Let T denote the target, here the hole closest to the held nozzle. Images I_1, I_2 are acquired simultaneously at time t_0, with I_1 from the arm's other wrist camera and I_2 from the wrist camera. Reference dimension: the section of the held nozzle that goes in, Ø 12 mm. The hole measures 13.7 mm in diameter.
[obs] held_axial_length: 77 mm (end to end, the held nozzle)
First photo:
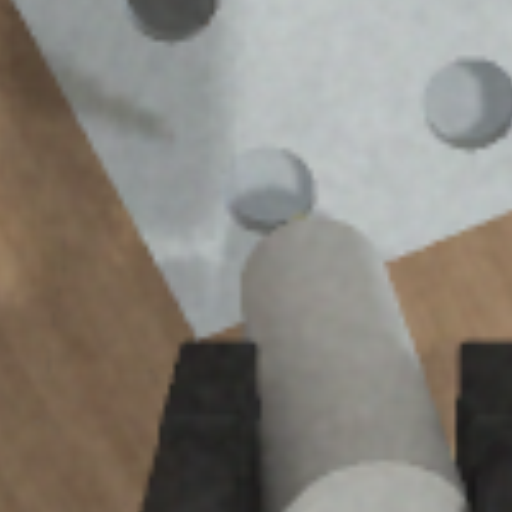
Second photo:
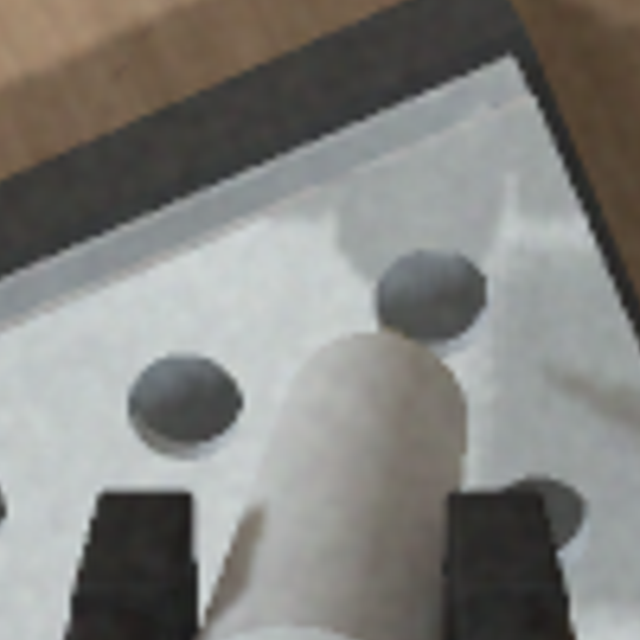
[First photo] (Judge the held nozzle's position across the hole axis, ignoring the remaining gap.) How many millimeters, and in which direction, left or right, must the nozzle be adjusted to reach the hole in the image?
4.9 mm, left
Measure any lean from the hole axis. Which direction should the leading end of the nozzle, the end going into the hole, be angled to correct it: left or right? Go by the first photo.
right
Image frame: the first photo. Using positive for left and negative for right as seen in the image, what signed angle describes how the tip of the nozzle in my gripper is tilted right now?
7°
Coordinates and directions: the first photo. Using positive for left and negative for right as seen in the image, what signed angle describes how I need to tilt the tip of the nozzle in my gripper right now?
-7°
